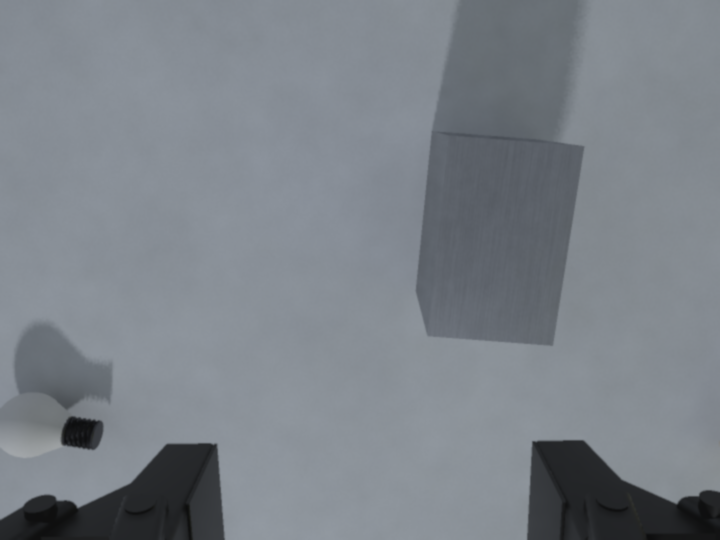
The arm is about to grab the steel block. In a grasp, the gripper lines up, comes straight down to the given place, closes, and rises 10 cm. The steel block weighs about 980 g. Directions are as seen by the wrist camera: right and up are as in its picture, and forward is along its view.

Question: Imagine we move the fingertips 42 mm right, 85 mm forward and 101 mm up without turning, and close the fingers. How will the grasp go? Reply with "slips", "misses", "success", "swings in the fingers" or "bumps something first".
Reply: slips

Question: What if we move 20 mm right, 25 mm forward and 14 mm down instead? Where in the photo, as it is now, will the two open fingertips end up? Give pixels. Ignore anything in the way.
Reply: (333, 523) and (587, 521)

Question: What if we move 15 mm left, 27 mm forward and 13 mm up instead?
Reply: (181, 404) and (431, 401)
